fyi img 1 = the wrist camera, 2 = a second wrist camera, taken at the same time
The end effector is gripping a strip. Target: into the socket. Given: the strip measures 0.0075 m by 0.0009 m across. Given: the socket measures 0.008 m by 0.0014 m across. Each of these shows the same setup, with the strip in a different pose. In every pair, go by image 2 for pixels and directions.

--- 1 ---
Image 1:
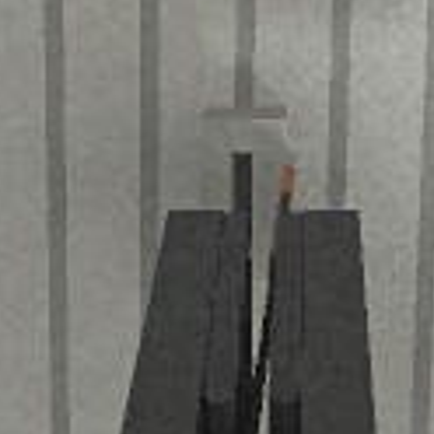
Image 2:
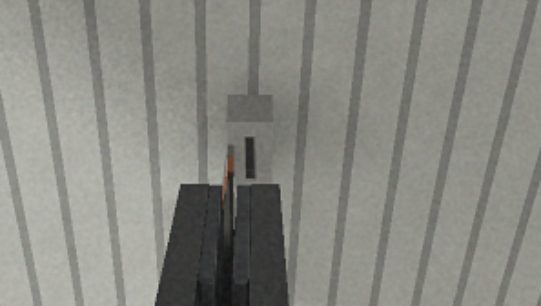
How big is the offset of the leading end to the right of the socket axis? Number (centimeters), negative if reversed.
-0.36

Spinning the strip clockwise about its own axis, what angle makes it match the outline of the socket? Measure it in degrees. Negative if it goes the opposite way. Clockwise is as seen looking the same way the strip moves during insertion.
-9

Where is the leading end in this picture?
(227, 166)

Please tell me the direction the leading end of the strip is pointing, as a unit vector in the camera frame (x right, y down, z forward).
[-0.03, -0.47, 0.88]

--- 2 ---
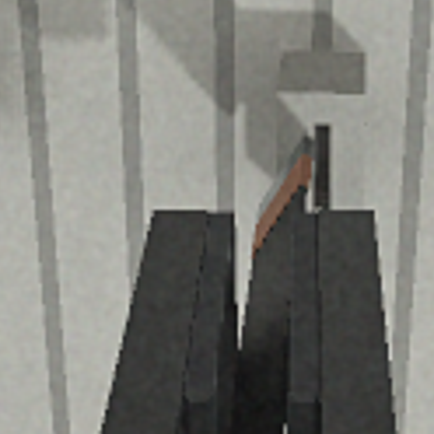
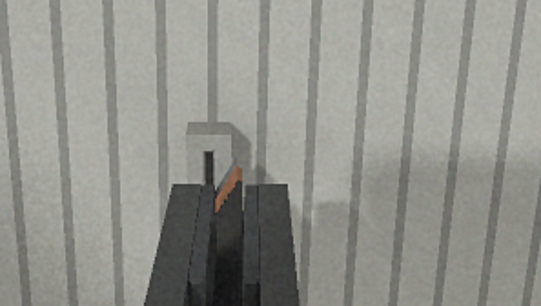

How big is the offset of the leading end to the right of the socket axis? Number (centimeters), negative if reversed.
0.28

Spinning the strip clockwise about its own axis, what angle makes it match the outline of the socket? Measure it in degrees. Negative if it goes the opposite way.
-31

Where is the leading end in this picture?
(227, 177)

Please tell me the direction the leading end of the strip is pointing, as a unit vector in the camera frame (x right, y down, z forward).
[-0.04, -0.40, 0.92]

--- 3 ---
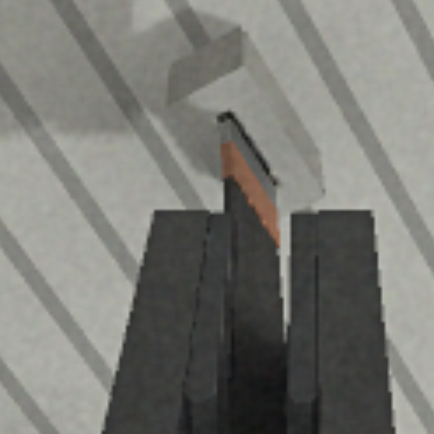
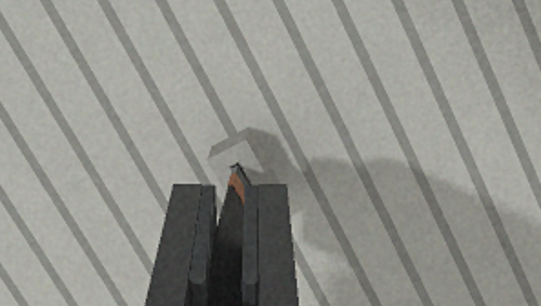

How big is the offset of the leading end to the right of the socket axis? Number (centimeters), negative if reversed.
-0.01

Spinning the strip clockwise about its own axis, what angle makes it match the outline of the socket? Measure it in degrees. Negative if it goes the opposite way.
0

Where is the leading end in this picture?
(246, 186)

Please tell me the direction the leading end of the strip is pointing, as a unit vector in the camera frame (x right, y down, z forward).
[0.06, -0.34, 0.94]

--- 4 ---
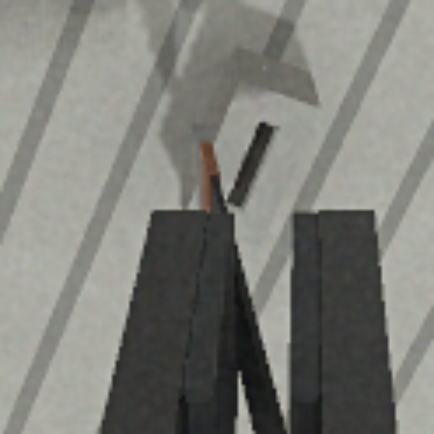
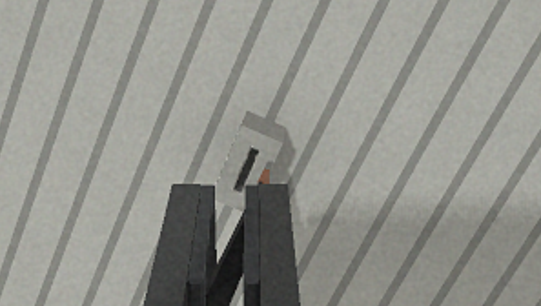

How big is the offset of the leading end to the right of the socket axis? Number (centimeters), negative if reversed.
0.44

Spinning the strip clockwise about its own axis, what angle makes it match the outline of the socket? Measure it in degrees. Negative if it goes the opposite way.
22

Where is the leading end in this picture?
(270, 183)

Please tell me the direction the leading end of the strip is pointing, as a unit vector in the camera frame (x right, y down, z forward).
[0.17, -0.35, 0.92]
